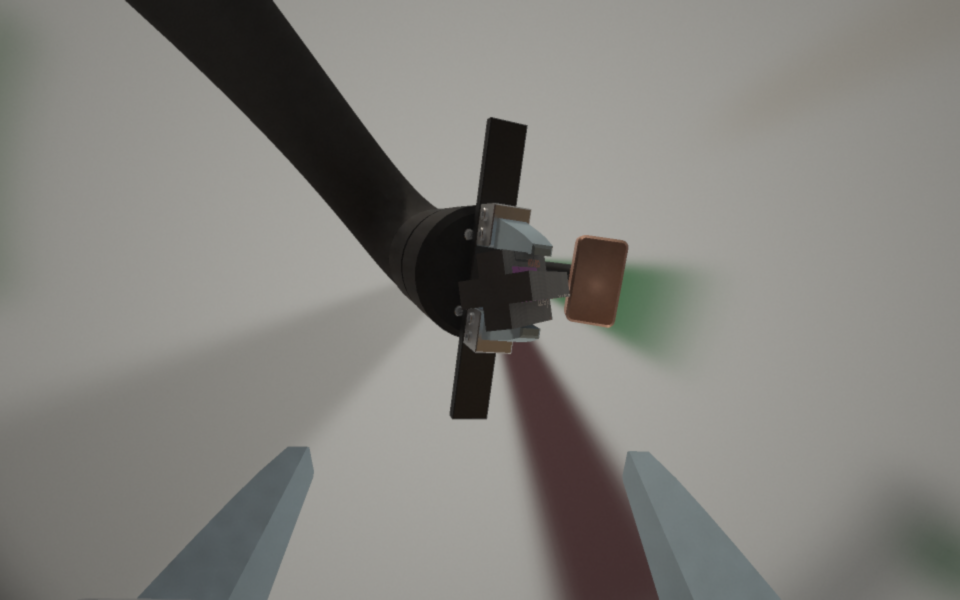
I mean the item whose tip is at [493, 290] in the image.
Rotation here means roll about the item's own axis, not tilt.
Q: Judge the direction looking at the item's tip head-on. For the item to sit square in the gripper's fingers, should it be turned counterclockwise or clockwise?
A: Clockwise

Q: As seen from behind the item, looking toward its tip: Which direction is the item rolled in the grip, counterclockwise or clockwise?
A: Clockwise
